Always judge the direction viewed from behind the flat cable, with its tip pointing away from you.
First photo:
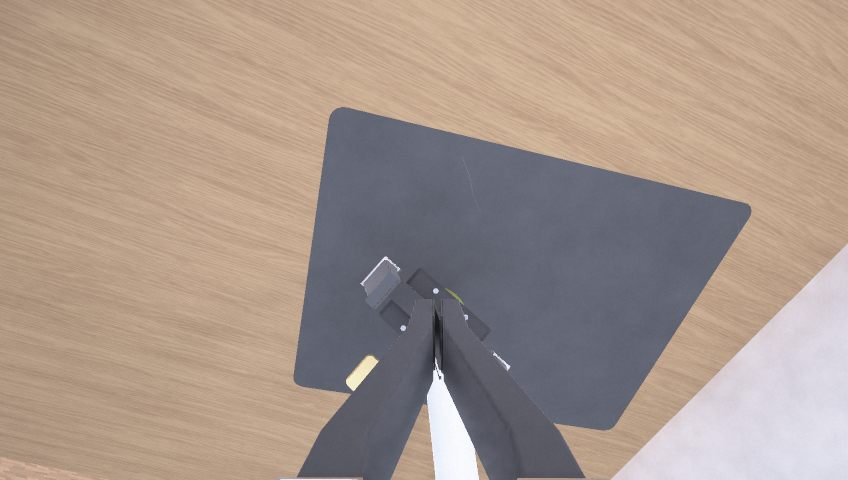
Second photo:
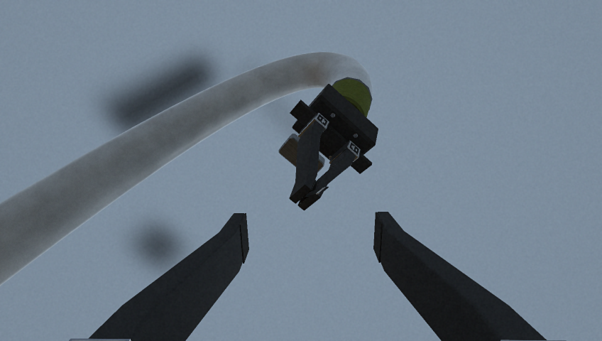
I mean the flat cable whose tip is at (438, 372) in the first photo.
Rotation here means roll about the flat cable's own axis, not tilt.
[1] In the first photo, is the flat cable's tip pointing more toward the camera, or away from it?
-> Away

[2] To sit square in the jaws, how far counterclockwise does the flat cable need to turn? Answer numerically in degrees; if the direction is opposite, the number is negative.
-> -15
